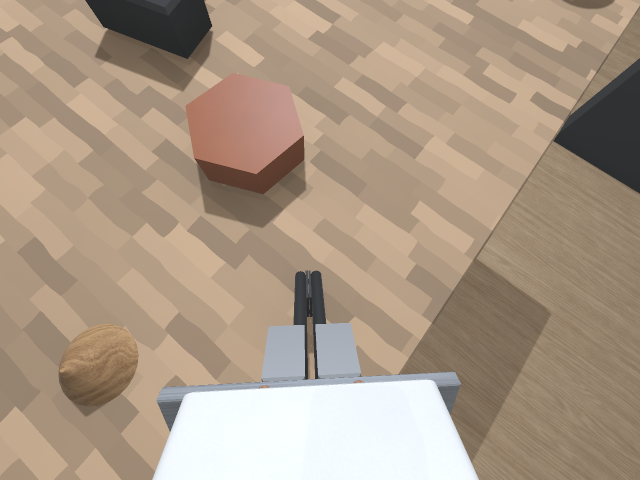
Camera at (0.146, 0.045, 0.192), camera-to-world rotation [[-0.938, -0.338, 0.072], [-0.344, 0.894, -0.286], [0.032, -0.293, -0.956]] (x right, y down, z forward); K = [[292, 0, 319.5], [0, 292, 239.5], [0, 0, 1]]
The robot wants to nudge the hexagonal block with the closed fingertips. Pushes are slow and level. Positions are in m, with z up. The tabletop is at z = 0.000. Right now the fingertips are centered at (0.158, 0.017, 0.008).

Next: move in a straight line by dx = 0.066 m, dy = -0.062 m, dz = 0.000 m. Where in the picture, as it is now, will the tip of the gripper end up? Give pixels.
(251, 165)

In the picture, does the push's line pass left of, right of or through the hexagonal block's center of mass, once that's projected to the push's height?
Left of it

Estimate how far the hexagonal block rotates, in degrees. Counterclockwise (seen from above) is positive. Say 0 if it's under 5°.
-8
